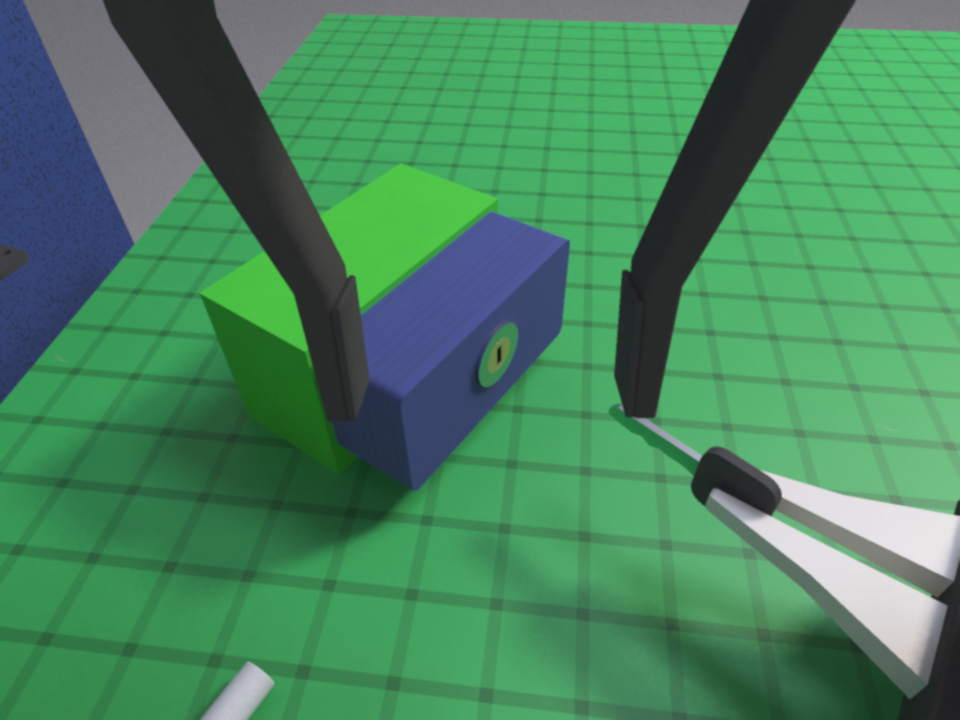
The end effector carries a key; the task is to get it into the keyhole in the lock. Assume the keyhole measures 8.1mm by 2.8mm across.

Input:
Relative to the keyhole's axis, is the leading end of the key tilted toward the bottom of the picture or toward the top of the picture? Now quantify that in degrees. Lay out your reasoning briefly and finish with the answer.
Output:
Leading end at (611, 408)
50 mm back along its center line: (752, 503)
If it were straight, that would be at (765, 482)
The difference has a component of 24.2 px toward the bottom of the picture
At about 3.48 px/mm, that's 24.2 / 3.48 = 7.0 mm
Its rear end leans asin(7.0 / 50) = 8° that way, so its leading end points toward the top of the picture
=> 8° up
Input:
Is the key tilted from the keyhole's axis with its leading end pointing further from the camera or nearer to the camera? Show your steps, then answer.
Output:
If it were straight, the key would be seen about 77° from end-on
It's seen about 71° from end-on
Its rear end leans 77 - 71 = 6° nearer to the camera, so its leading end points further from the camera
=> Further
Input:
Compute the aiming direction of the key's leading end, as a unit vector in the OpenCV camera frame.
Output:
[-0.70, -0.50, 0.51]
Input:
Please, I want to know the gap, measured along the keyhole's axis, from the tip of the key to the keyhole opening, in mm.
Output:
43.5
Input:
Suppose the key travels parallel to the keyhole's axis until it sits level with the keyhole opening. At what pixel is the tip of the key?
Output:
(499, 355)
